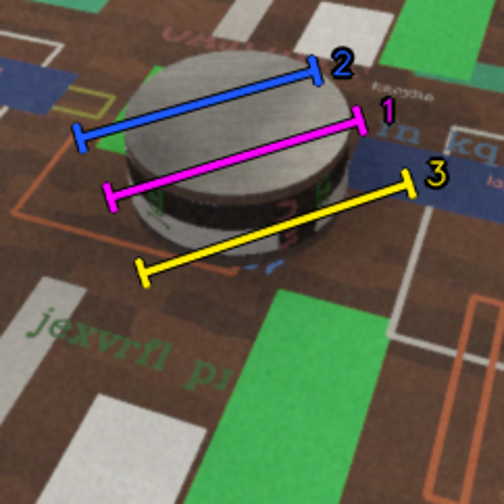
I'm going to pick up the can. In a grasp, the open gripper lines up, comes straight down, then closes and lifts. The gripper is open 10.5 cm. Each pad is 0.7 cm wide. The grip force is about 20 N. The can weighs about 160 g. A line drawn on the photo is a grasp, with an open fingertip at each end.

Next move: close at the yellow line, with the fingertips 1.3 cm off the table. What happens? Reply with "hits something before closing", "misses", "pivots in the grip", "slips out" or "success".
slips out
